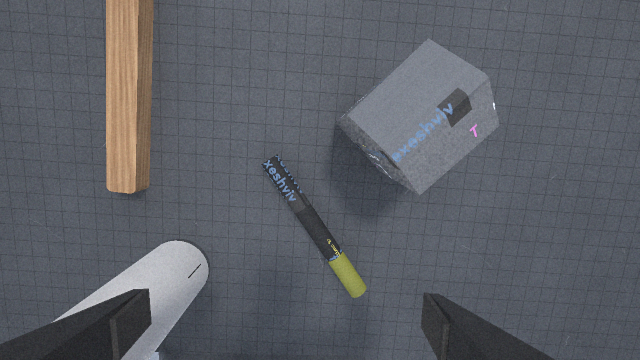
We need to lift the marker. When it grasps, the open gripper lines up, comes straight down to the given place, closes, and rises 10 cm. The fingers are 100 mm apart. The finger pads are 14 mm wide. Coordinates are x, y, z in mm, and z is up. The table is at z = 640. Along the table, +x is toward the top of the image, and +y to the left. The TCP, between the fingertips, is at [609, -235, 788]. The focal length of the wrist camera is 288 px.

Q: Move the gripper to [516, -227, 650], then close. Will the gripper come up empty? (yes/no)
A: yes
